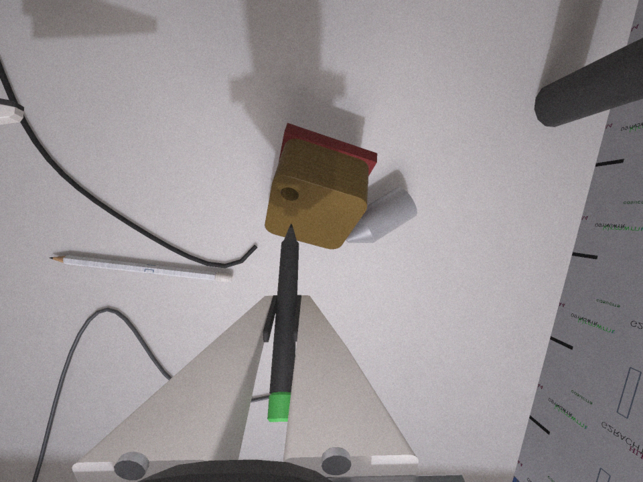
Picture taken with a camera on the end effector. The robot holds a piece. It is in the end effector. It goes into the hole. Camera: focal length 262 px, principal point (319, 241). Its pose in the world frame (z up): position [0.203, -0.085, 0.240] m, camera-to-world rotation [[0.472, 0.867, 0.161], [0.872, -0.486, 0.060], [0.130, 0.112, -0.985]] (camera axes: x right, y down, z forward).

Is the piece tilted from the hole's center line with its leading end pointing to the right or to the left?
left
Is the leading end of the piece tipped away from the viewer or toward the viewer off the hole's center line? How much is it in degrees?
away, 3°
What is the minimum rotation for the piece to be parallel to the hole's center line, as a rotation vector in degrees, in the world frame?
[6, -1, -6]
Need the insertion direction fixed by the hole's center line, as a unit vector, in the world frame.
[-0.56, 0.55, -0.62]
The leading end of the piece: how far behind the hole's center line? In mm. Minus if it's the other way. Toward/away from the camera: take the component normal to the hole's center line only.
-4.6
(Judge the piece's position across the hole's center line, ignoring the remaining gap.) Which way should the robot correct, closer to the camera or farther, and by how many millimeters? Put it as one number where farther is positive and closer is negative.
+4.6 mm
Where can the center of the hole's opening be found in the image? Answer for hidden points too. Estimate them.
(289, 194)
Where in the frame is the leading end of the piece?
(291, 224)
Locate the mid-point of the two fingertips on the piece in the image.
(287, 299)
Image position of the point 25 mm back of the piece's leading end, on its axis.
(289, 261)
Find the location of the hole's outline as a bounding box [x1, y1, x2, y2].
[280, 187, 298, 200]
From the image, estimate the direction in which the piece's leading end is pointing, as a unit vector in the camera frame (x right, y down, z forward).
[-0.02, -0.82, 0.57]
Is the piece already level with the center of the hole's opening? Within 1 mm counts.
no
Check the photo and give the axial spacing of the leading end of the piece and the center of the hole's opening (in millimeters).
26.3 mm
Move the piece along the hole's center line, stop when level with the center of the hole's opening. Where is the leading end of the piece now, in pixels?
(299, 191)
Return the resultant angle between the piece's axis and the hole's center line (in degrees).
9°
